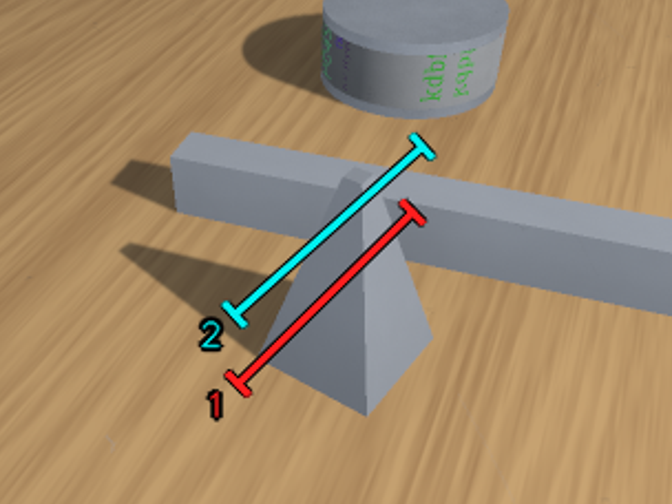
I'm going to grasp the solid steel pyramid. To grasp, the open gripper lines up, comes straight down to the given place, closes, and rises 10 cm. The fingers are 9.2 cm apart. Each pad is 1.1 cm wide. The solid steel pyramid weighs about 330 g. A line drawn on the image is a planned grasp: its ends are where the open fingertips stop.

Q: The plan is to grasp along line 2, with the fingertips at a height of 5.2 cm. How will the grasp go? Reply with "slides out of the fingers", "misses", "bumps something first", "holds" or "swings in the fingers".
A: holds
